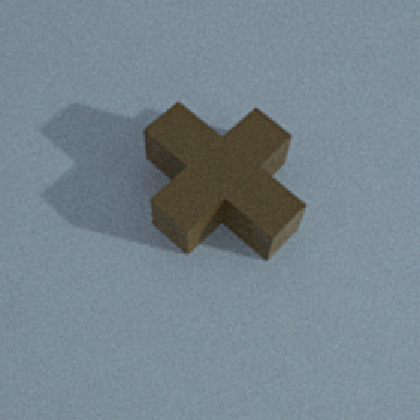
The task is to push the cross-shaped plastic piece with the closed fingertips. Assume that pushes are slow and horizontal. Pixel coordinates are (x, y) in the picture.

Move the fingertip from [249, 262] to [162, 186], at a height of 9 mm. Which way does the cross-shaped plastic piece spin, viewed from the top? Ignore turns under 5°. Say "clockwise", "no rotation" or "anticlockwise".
clockwise
